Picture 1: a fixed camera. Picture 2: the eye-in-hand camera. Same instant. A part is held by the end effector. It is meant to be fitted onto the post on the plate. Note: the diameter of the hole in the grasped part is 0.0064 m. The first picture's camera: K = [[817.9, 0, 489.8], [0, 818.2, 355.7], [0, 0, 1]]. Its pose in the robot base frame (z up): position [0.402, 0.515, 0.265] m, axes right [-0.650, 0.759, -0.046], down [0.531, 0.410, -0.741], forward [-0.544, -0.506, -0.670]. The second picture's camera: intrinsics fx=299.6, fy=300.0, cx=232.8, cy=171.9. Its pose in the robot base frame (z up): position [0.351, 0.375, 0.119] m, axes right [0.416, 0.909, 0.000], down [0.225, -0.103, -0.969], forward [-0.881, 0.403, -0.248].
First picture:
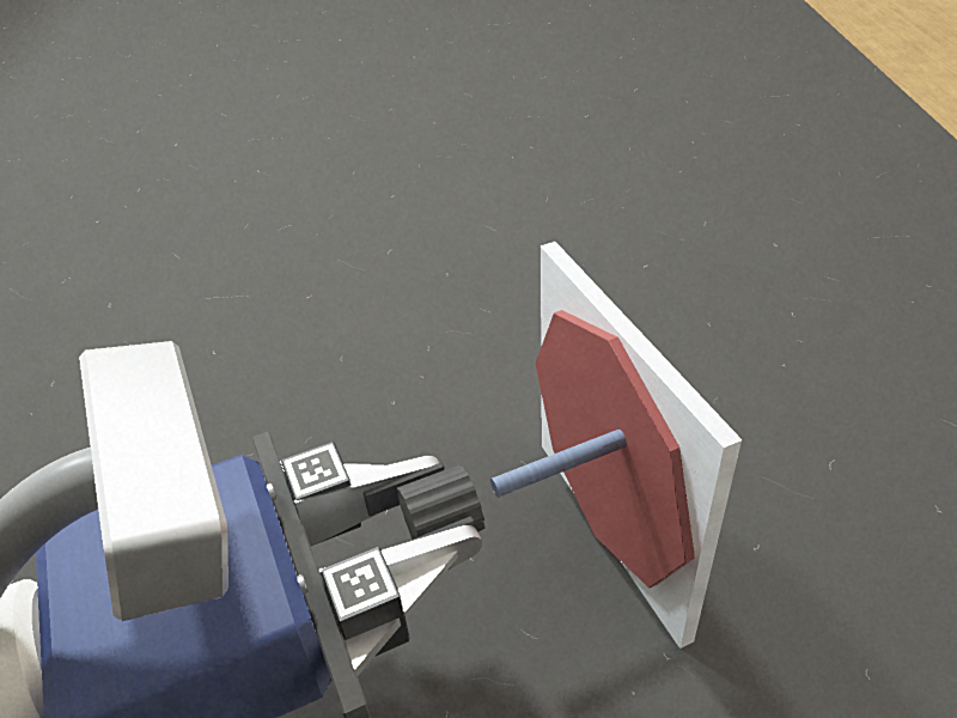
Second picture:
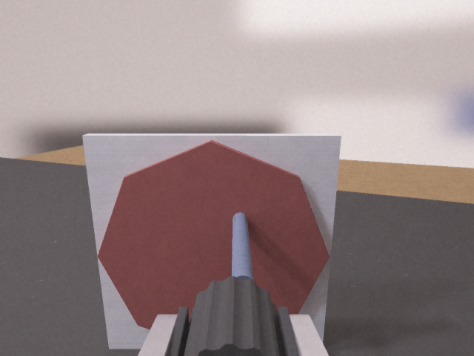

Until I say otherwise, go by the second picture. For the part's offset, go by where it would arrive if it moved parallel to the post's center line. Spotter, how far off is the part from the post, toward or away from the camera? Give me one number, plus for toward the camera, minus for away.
-3.0 mm
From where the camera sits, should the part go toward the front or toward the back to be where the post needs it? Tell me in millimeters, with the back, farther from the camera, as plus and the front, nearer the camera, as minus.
-3.0 mm
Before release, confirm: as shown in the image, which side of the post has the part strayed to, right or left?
Left
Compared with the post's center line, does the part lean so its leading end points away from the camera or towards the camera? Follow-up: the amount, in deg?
1° towards
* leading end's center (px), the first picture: [471, 497]
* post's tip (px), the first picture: [494, 488]
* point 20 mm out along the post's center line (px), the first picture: [433, 512]
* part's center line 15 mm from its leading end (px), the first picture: [425, 514]
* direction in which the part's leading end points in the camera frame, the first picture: [0.91, -0.31, 0.26]
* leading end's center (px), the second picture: [234, 312]
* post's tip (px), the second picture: [242, 285]
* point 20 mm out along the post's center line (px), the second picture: [245, 344]
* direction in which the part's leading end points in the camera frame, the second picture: [0.02, -0.26, 0.97]
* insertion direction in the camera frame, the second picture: [0.01, -0.25, 0.97]
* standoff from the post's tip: 7.0 mm
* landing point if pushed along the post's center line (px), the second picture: [234, 295]
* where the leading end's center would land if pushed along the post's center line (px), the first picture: [491, 489]
